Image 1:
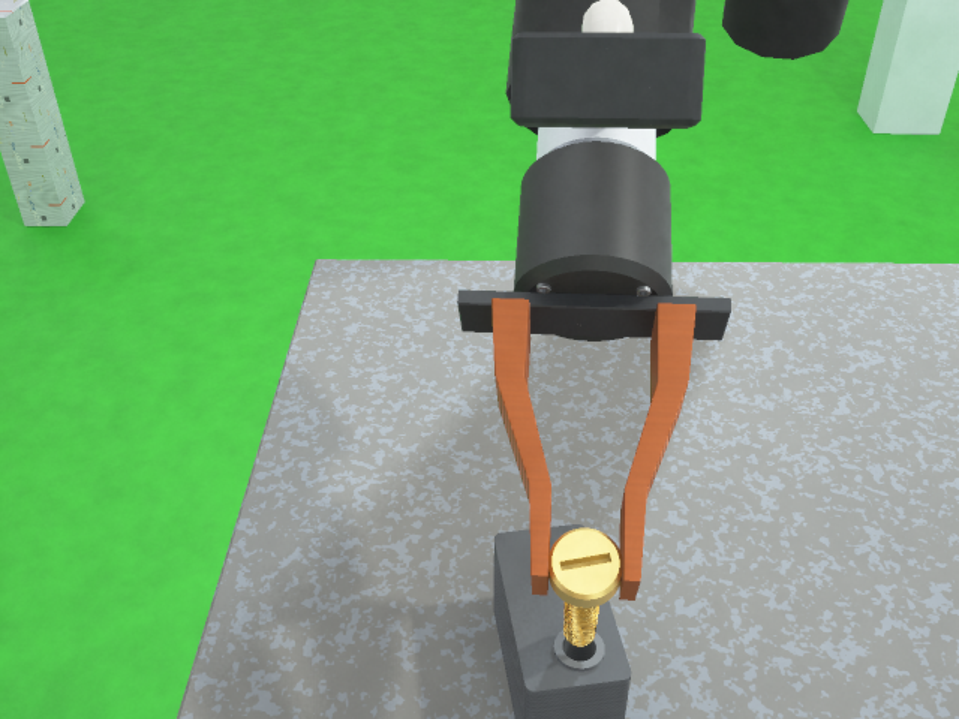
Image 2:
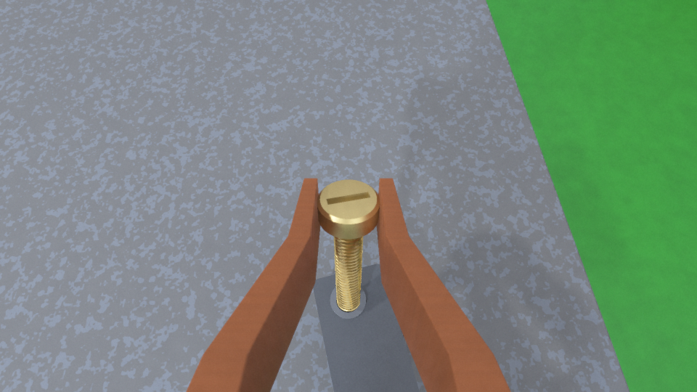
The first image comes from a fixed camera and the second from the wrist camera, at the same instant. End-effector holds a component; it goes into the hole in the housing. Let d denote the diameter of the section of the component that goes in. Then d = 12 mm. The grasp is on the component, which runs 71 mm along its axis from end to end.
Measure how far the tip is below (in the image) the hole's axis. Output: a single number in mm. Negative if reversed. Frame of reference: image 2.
1.7

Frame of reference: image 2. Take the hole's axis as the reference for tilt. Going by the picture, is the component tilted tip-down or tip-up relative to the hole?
tip-down

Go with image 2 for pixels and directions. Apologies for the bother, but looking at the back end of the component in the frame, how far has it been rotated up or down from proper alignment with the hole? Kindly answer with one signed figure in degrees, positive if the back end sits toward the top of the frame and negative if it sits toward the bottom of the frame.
+21°

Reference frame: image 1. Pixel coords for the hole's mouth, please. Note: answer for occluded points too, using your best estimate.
[579, 646]

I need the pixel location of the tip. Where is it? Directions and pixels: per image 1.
[579, 631]

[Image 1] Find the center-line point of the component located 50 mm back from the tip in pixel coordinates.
[583, 585]

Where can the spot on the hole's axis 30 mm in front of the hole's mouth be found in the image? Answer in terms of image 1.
[584, 593]

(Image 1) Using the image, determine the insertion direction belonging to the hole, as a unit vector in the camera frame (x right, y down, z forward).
[0.00, 0.80, 0.60]

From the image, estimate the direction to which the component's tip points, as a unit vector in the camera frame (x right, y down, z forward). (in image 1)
[0.06, 0.53, 0.84]

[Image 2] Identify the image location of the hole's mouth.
[348, 299]

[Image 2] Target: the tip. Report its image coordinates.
[348, 301]

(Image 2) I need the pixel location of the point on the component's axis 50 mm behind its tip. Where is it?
[348, 236]

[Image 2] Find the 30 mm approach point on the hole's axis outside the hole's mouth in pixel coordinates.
[346, 289]

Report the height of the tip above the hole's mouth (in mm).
7.0 mm

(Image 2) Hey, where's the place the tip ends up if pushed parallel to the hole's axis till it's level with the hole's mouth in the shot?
[348, 303]

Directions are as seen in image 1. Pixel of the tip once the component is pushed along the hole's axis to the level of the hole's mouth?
[578, 642]
